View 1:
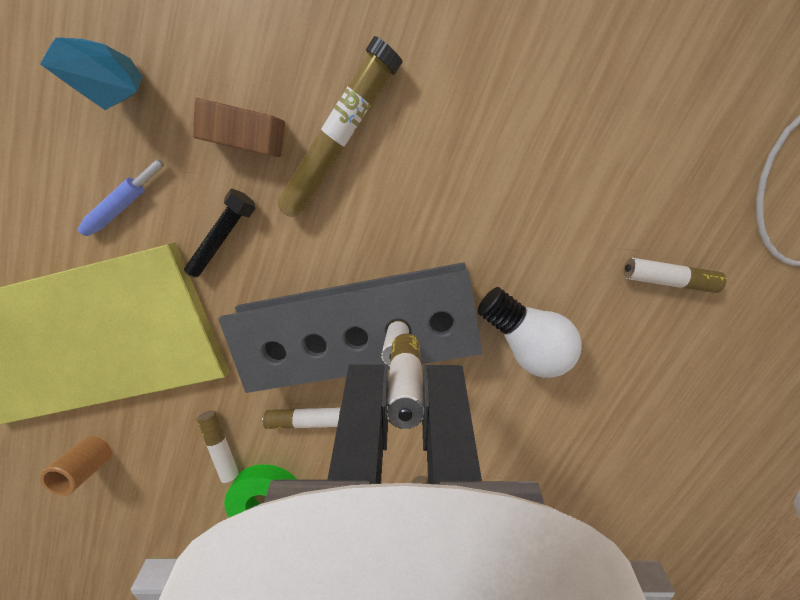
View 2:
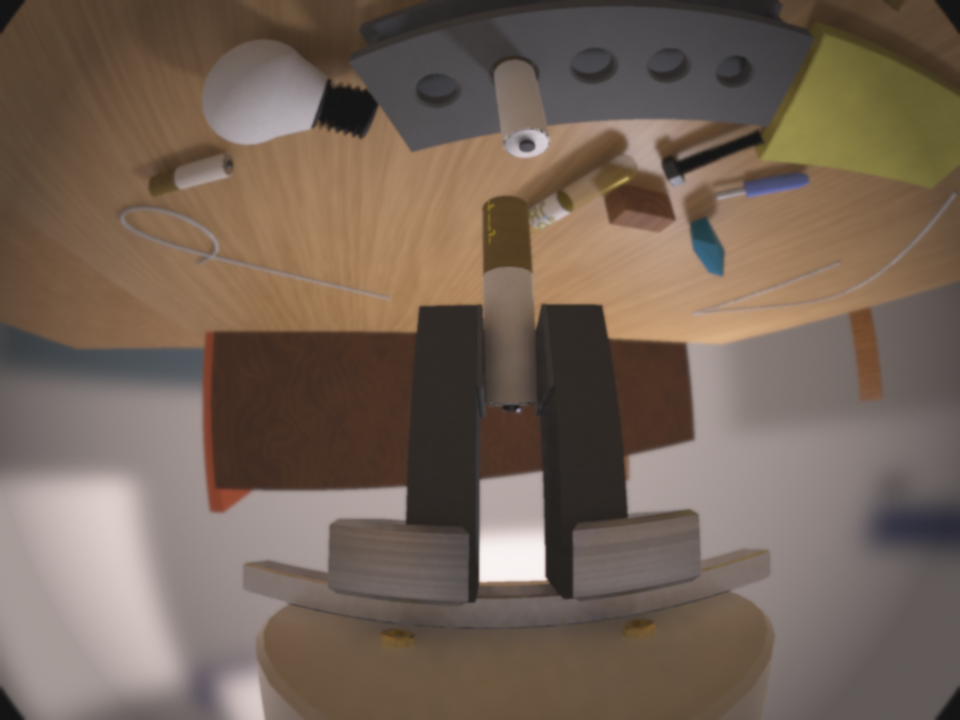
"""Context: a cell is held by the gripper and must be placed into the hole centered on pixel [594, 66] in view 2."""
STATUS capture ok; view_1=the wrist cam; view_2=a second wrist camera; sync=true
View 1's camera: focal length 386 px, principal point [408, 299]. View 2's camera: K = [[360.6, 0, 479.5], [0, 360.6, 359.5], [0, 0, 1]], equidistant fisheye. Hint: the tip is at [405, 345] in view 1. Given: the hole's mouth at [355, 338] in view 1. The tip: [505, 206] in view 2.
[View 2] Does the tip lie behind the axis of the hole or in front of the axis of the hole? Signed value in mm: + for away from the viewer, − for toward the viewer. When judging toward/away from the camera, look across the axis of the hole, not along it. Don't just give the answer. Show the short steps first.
View 2: tip at [505, 206], hole at [594, 66]
View 1: tip at [405, 345], hole at [355, 338]
Let g be the gap along the axis, d the offset away from view 2's camera, and s the offset to the right in view 2
s ≈ -28.8 mm
In view 2 it looks 23.0 mm out along the axis: 0.62 g + 0.77 d + 0.17 s = 23.0
In view 1 it looks -4.8 mm out along the axis: 0.43 g - 0.7 d + 0.58 s = -4.8
Solving: g = 37.5 mm, d = 6.0 mm
Answer: 6.0
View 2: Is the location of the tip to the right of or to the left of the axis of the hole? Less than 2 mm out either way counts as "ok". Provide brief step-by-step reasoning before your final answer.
Tip at [505, 206], hole at [594, 66]
Gap along the axis ≈ 37.7 mm
Pushed straight in, it lands at [493, 100]
Its miss has a component of 106.9 px to the left
Scale that way ≈ 3.71 px/mm
Offset = 106.9 / 3.71 = 28.8 mm
Answer: Left
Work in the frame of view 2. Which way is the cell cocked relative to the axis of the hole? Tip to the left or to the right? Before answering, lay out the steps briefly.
Tip at [505, 206]
30 mm back along its center line: [509, 335]
If it were straight, that would be at [516, 334]
The difference has a component of 6.2 px to the left
At about 4.84 px/mm, that's 6.2 / 4.84 = 1.3 mm
Its rear end leans asin(1.3 / 30) = 2° that way, so its tip points to the right
Answer: Right
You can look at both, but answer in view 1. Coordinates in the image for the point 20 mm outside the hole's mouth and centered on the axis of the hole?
[348, 357]
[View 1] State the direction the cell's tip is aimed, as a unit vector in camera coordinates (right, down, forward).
[0.00, -0.30, 0.95]
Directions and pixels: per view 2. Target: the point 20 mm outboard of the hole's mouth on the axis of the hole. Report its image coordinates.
[613, 114]
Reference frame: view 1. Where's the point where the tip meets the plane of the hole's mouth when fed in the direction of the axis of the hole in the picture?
[409, 312]
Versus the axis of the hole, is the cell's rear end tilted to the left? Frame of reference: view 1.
No
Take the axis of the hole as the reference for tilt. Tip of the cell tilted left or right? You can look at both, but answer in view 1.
Left
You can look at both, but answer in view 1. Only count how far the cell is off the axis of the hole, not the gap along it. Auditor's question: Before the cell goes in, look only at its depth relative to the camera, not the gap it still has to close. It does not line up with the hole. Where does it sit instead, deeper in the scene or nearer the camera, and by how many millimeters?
Nearer the camera, 20.5 mm
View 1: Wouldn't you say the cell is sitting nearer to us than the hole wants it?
Yes
